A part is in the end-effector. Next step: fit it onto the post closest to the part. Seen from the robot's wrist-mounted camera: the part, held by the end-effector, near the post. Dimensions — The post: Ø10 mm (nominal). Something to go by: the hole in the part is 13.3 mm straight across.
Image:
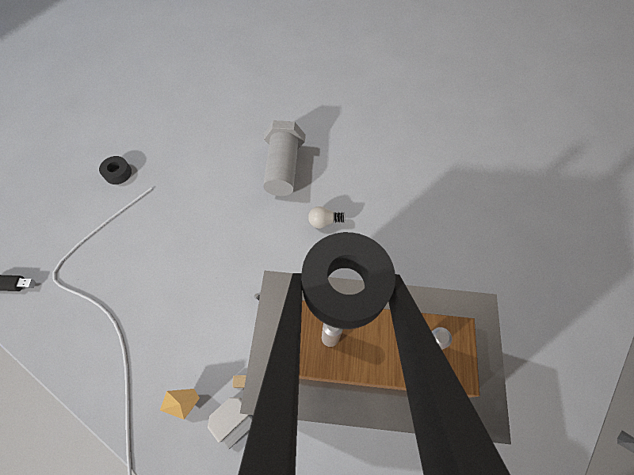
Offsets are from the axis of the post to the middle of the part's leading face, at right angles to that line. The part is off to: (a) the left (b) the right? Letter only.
b
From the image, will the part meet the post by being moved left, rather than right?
Yes
